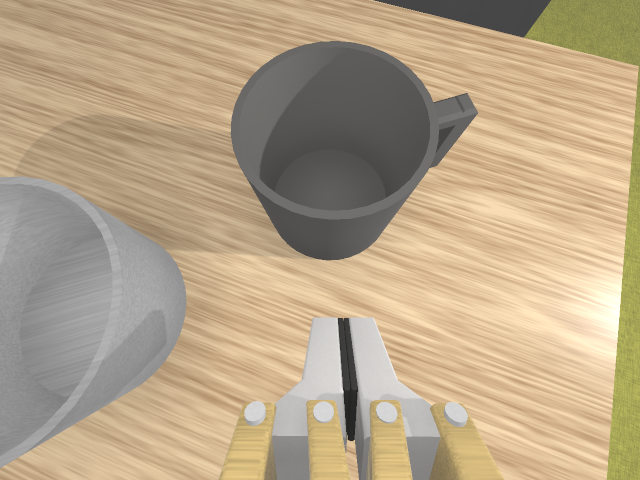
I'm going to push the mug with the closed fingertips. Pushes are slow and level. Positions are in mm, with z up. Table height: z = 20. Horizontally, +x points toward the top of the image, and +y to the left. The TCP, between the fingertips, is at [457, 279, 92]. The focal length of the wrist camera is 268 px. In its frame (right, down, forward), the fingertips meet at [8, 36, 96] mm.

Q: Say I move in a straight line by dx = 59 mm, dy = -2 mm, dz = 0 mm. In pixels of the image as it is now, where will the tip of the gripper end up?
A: [345, 190]

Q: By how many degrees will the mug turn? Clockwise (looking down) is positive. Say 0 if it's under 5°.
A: 0

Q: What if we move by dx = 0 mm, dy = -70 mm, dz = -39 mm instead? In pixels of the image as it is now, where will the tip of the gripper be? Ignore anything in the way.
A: [478, 332]

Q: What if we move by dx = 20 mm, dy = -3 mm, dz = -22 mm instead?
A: [343, 289]
